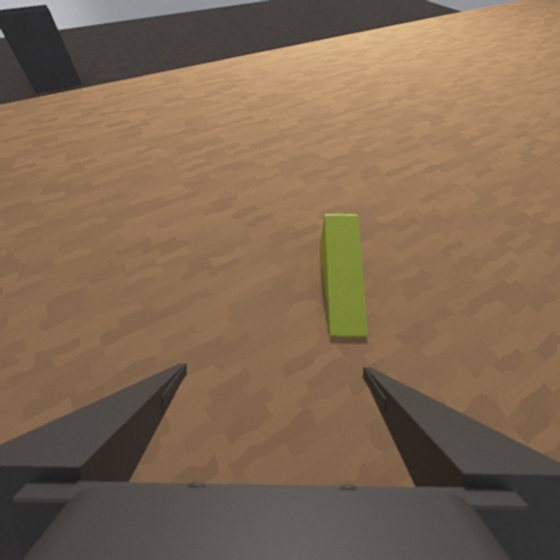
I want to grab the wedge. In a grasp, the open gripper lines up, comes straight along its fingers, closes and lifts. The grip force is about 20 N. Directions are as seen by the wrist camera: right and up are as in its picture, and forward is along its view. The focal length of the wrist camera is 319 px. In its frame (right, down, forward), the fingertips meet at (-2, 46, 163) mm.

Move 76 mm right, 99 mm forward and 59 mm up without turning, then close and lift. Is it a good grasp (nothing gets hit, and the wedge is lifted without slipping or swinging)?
Yes.

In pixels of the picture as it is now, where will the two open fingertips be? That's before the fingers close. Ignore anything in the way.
(314, 263) and (423, 266)

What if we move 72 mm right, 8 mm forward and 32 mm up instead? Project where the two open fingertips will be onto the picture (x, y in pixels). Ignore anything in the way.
(325, 305) and (492, 309)

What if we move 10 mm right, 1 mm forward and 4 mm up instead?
(208, 361) and (382, 364)

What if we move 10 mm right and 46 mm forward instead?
(222, 349) and (360, 352)

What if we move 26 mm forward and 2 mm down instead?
(200, 360) and (351, 363)

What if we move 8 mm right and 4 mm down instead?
(203, 376) and (379, 379)

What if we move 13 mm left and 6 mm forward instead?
(165, 365) and (335, 368)

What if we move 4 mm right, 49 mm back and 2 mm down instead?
(157, 412) and (409, 416)

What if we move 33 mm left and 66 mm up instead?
(122, 240) and (298, 244)
